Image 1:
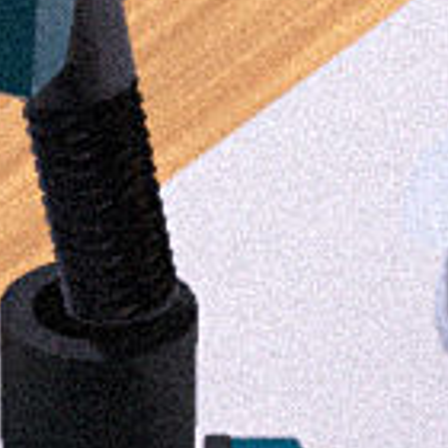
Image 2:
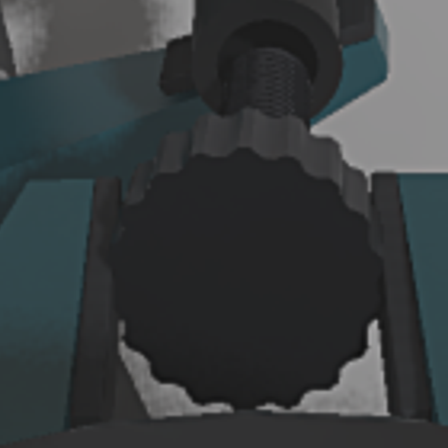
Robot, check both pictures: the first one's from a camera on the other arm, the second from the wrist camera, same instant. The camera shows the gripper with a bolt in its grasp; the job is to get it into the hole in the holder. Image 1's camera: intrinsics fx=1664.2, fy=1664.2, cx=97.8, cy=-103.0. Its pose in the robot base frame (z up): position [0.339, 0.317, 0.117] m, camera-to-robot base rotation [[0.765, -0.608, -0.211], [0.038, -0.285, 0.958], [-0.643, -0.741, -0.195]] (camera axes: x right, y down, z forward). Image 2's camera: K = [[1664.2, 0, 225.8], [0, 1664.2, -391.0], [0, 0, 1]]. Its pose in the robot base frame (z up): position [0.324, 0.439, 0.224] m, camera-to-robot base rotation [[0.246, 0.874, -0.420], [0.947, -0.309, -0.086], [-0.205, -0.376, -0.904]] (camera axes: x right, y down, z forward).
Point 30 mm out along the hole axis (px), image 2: [277, 289]
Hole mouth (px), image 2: [267, 65]
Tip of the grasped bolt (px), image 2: [268, 87]
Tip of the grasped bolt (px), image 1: [123, 299]
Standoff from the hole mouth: 0.1 cm
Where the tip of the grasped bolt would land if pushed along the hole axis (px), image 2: [267, 82]
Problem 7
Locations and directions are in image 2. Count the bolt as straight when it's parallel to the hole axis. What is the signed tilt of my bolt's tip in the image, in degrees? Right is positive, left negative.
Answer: 4°
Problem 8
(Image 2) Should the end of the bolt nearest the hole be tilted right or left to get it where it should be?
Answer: left
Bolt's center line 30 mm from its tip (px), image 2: [248, 252]
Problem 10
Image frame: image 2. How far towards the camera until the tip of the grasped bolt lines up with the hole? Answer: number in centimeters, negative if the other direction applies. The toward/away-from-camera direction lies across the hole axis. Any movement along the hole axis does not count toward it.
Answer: 0.2
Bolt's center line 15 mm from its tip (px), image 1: [80, 97]
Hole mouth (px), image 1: [98, 305]
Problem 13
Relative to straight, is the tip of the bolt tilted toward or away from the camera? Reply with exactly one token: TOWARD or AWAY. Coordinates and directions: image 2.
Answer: AWAY
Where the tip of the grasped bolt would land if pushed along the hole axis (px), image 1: [123, 309]
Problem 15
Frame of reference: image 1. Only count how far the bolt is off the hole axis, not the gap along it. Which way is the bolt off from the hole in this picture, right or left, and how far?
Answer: Right, 2 mm
